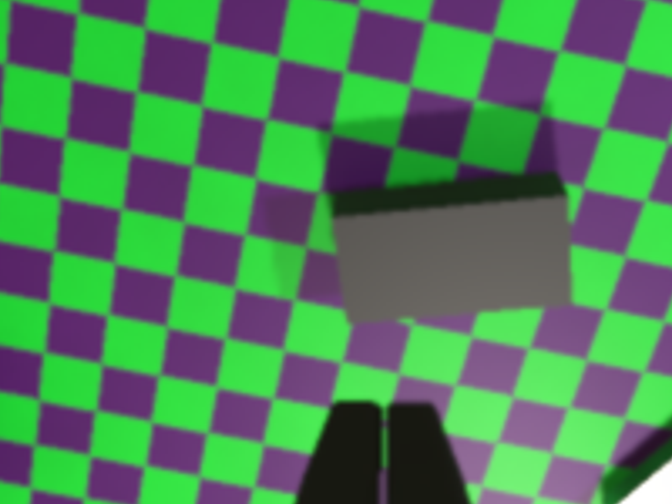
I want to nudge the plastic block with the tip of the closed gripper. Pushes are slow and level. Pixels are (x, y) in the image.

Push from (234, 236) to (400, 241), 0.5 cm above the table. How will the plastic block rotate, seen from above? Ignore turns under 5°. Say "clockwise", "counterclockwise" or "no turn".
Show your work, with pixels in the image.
In the image, it goes mostly right.
The center of mass is at (451, 248). Projected to the push's height, it's at (450, 240).
The push's line passes through the center of mass.
Pushing right, through the center of mass, slides it with almost no turn.
Answer: no turn
